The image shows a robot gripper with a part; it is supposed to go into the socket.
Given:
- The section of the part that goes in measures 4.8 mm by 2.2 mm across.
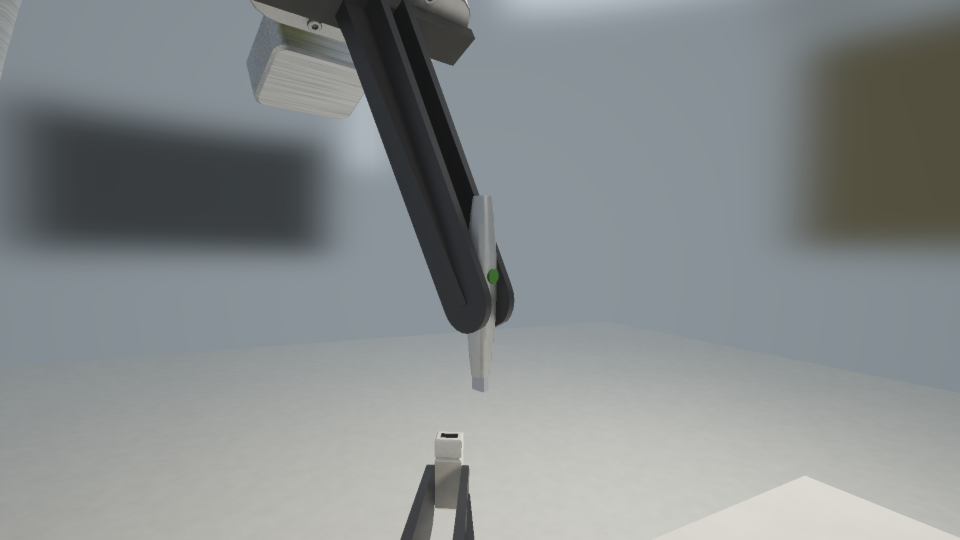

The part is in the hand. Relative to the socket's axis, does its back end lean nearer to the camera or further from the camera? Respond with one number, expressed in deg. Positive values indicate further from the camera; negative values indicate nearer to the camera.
0
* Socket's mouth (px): (449,435)
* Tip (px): (480,389)
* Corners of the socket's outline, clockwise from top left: (441,433), (458,433), (457,438), (440,437)
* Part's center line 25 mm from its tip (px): (481,310)
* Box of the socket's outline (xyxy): [440, 433, 458, 438]
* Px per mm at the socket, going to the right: 3.2
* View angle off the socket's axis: 63°
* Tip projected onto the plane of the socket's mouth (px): (479,435)
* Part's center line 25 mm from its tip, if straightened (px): (481,310)
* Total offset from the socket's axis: 9.5 mm
